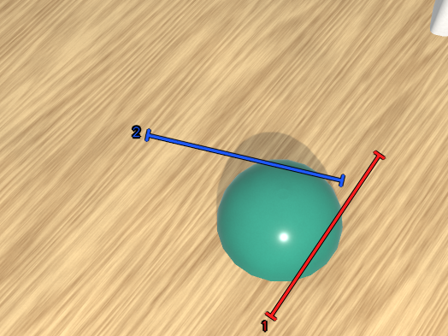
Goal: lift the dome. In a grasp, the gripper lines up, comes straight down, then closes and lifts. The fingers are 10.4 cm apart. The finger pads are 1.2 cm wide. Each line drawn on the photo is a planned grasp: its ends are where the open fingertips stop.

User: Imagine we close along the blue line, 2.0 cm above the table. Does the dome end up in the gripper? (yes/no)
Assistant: no
